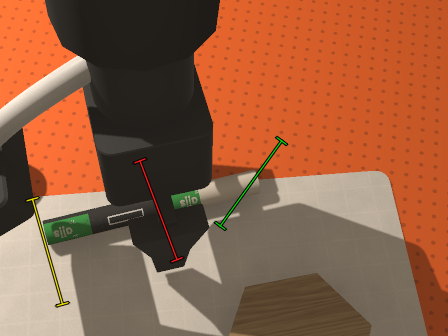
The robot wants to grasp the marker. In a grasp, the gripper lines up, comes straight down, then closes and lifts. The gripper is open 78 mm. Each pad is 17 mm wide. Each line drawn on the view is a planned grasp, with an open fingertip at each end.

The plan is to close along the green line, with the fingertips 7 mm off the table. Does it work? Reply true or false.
false
